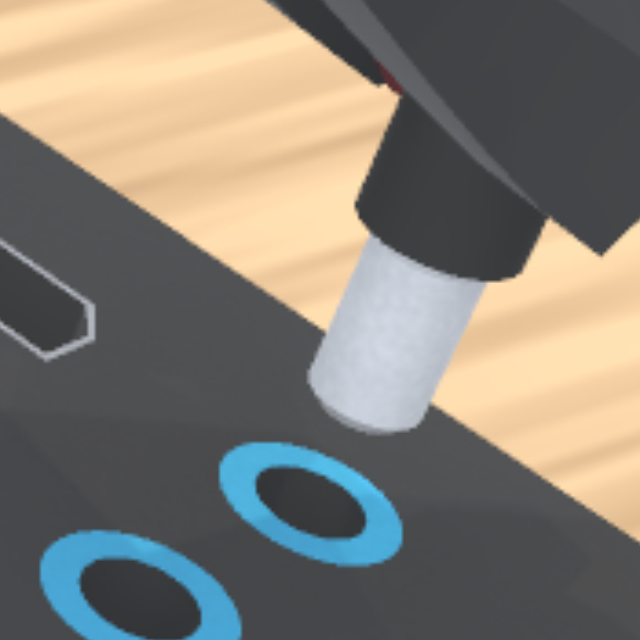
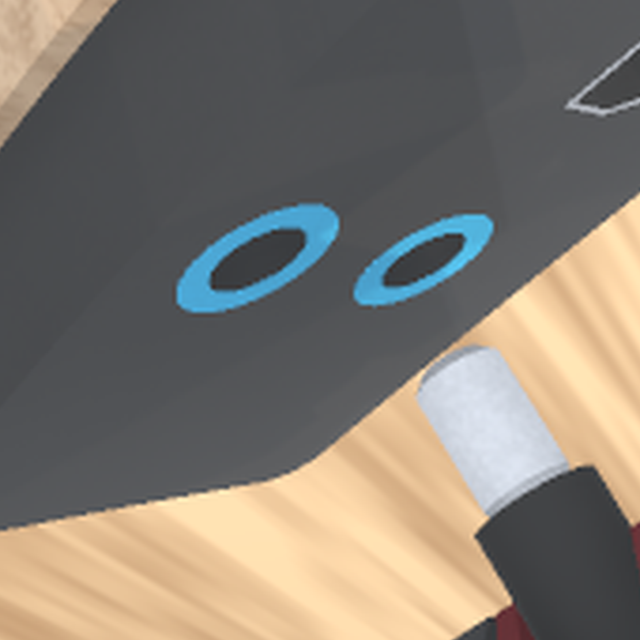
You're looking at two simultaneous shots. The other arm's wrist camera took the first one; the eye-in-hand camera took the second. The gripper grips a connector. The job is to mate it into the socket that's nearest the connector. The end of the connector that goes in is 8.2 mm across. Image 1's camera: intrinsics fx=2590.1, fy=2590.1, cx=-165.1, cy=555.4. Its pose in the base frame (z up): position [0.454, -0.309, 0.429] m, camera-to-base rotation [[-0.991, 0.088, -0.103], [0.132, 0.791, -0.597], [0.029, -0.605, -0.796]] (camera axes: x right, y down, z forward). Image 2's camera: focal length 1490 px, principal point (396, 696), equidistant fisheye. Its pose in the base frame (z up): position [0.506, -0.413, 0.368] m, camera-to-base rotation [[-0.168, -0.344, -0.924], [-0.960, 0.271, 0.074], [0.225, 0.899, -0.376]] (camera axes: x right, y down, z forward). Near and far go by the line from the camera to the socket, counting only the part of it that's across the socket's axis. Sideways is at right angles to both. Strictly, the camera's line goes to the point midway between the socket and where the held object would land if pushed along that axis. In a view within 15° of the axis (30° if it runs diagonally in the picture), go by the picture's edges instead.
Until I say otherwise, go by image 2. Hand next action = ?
Shift the connector 2.5 mm right and 2.0 mm away from the camera. Then push it straight in.
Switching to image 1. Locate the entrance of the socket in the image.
(310, 502)
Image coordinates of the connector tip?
(359, 409)
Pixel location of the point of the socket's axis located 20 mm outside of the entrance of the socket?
(426, 268)
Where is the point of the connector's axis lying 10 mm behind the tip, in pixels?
(416, 284)
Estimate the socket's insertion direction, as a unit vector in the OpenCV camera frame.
[-0.28, 0.76, 0.58]
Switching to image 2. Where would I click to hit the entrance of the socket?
(423, 260)
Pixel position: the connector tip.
(450, 364)
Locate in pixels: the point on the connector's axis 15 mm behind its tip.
(541, 512)
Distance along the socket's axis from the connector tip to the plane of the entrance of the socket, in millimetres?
10.1 mm
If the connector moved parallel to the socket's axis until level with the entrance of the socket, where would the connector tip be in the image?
(394, 268)
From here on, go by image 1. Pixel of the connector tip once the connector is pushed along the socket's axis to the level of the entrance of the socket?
(302, 524)
